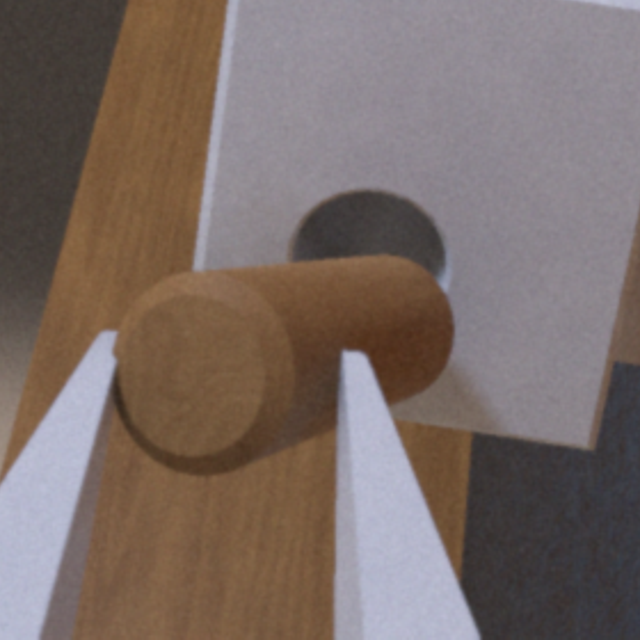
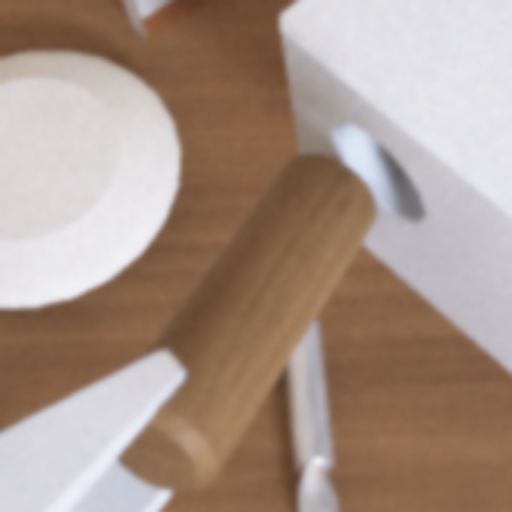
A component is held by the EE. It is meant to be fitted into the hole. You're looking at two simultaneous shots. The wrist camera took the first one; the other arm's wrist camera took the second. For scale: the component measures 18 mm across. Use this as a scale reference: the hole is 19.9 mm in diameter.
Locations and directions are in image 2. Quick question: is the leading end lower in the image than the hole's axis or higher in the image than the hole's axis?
higher
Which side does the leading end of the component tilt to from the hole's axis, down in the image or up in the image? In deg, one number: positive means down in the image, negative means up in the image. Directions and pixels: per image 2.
-10
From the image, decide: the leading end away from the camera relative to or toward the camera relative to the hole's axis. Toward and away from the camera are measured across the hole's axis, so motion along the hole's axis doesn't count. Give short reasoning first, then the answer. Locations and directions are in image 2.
Image 2: leading end at (332, 189), hole at (378, 174)
Image 1: leading end at (389, 327), hole at (368, 265)
Let g be the gap along the axis, d the offset away from image 2's camera, and s the offset downward in image 2
s ≈ -3.2 mm
In image 2 it looks 7.4 mm out along the axis: 0.94 g + 0.34 d = 7.4
In image 1 it looks 3.2 mm across the axis (right is positive): 0.89 d + 0.47 s = 3.2
Solving: g = 6.0 mm, d = 5.3 mm
Final answer: away
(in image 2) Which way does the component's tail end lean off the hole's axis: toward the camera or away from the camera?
toward
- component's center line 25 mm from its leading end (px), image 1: (323, 342)
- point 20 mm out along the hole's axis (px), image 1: (362, 341)
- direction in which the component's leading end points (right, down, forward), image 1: [0.32, 0.13, 0.94]
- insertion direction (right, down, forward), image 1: [0.05, -0.28, 0.96]
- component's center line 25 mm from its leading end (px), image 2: (267, 286)
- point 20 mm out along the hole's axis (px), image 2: (291, 252)
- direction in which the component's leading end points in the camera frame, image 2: [0.37, -0.59, 0.72]
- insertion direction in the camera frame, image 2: [0.69, -0.63, 0.36]
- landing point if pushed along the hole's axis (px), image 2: (357, 167)
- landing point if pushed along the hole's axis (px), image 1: (390, 305)
